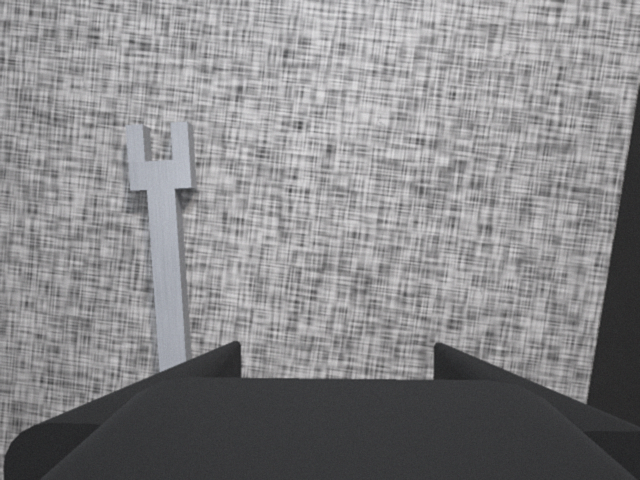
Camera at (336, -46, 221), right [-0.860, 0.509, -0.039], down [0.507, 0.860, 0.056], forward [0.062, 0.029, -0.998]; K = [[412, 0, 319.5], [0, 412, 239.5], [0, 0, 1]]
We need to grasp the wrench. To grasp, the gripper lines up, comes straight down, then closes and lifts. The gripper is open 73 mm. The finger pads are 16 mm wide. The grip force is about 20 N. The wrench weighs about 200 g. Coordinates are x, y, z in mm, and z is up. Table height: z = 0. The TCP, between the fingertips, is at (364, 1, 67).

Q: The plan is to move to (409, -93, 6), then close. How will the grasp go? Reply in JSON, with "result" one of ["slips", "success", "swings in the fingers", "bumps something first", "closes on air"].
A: {"result": "success"}

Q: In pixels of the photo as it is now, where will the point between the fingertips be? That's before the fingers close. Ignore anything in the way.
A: (172, 211)

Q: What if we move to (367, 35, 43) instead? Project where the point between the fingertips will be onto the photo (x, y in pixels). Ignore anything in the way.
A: (369, 410)

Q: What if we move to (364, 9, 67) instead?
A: (346, 379)

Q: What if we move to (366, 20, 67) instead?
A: (356, 404)

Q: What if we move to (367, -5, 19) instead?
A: (323, 320)

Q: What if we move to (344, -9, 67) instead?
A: (368, 313)
